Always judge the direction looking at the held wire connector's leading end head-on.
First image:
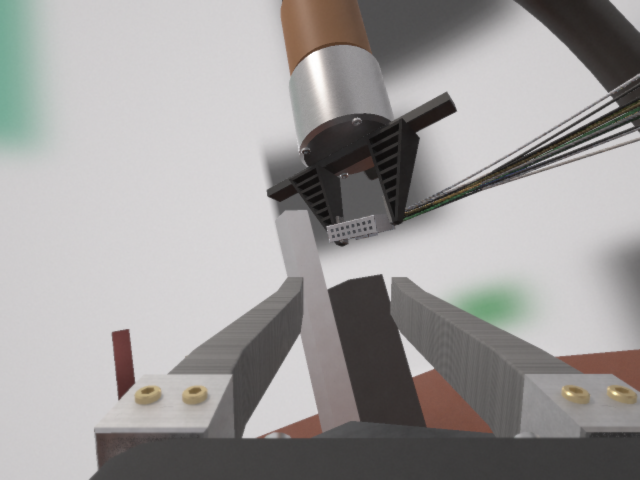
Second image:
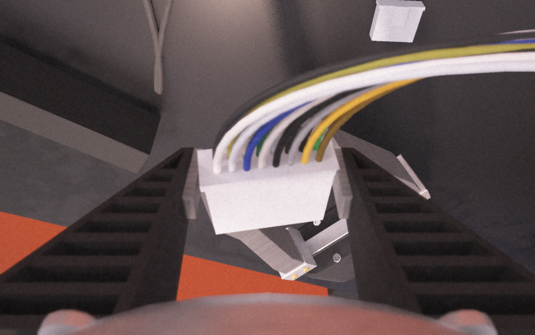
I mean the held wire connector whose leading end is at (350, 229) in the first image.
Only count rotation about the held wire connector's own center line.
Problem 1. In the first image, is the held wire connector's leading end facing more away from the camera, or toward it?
Toward

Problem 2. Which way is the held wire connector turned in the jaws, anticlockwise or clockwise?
Clockwise

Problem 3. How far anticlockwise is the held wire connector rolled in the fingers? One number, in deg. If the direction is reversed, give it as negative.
-9
